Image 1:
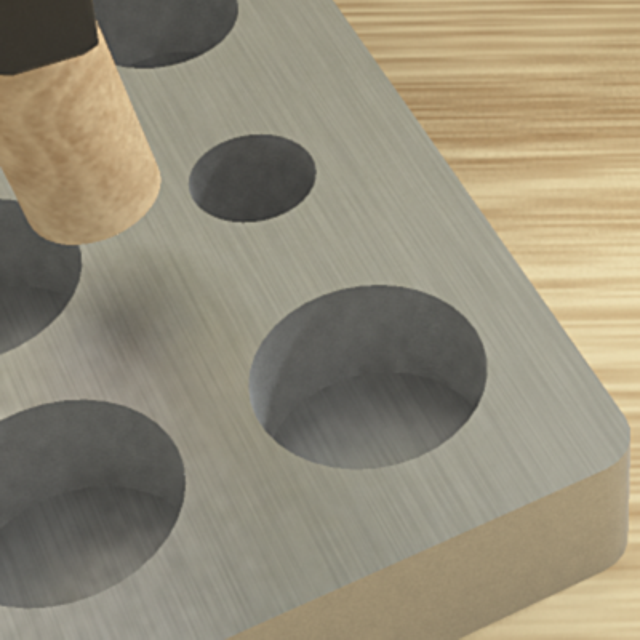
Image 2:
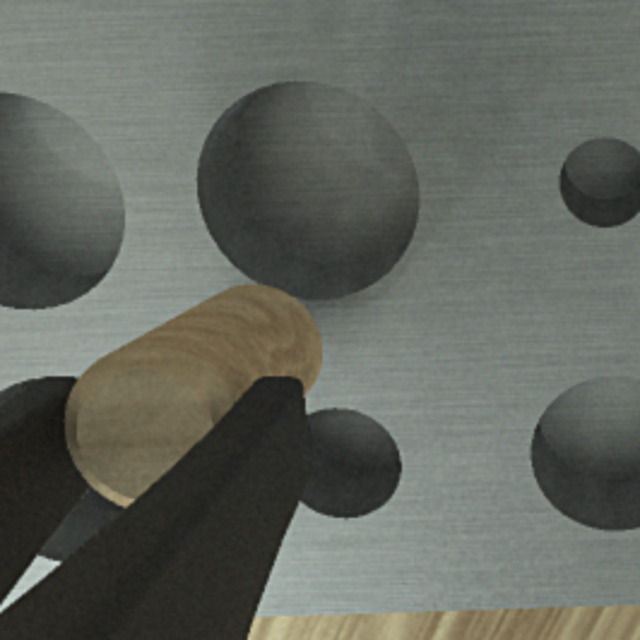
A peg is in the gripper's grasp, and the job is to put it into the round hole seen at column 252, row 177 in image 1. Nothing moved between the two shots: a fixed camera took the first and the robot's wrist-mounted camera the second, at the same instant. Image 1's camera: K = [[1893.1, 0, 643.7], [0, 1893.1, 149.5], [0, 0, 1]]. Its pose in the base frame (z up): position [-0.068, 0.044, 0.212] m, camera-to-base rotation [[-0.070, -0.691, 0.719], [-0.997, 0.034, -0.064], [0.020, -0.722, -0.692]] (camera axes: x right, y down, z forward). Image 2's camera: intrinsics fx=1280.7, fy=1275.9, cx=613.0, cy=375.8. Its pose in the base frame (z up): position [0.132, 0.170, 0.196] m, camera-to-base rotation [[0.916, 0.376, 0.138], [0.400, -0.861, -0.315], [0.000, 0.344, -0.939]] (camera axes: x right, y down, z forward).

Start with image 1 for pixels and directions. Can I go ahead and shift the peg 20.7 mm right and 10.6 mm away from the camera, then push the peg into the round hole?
No. Swing the peg's rear end 7° right, pivoting on its leading end. Then make that move, and slide it straight in.
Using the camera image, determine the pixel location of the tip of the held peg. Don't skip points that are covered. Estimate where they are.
x=98, y=203
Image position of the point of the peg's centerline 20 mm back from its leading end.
x=48, y=95
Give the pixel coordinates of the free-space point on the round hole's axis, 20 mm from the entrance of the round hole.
x=234, y=71
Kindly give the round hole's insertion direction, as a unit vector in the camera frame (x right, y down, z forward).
[-0.02, 0.72, 0.69]
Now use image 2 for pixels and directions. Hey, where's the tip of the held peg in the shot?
x=259, y=346
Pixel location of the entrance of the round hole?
x=340, y=464
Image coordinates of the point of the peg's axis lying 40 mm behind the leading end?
x=162, y=422
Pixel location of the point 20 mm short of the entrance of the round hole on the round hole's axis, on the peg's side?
x=311, y=525
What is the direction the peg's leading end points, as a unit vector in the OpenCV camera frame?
[-0.02, -0.22, 0.98]
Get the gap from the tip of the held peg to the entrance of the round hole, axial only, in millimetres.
11.1 mm
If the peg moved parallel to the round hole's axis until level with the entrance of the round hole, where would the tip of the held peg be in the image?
x=280, y=321
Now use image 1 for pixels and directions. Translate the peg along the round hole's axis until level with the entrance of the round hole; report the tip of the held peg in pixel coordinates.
x=113, y=261
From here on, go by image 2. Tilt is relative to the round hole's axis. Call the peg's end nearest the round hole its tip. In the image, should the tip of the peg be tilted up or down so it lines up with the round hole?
up
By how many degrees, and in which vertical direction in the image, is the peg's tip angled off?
7° down
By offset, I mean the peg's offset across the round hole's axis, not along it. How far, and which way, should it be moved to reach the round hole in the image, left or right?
7.0 mm right
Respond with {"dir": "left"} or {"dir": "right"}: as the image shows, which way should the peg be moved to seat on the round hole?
{"dir": "right"}
